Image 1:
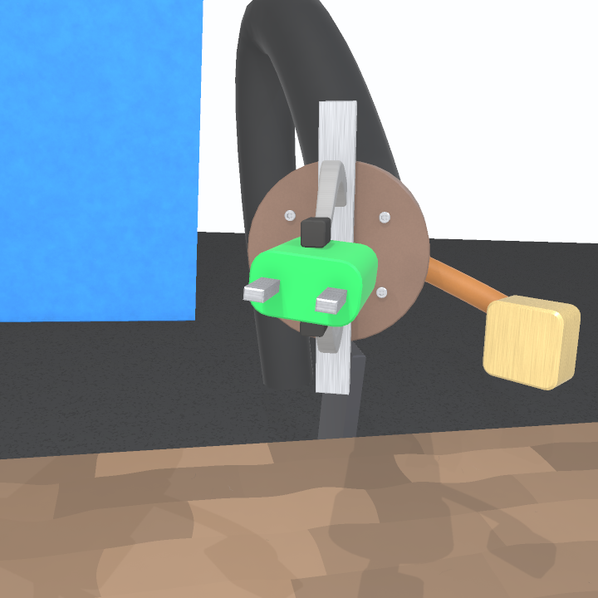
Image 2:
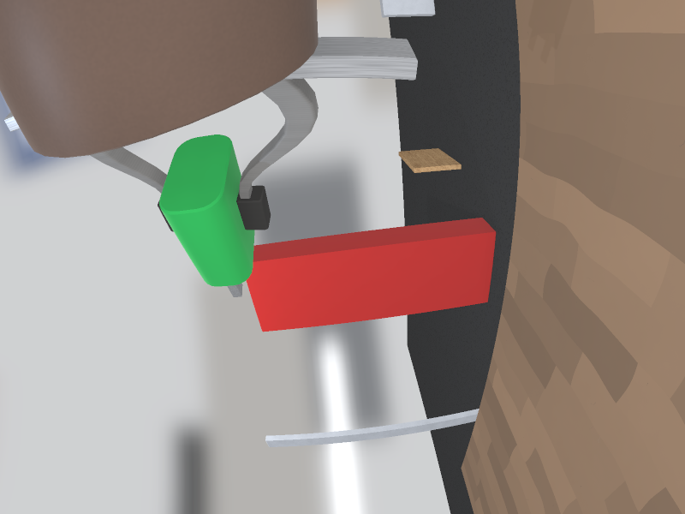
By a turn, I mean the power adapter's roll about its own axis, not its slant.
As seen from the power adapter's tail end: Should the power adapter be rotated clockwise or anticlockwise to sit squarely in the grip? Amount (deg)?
6° clockwise
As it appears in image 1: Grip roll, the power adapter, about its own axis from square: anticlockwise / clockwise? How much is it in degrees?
6° clockwise
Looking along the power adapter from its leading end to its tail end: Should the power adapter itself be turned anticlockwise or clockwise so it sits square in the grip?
Anticlockwise
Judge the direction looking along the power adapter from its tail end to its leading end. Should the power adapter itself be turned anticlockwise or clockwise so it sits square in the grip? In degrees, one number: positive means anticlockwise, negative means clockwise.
-6
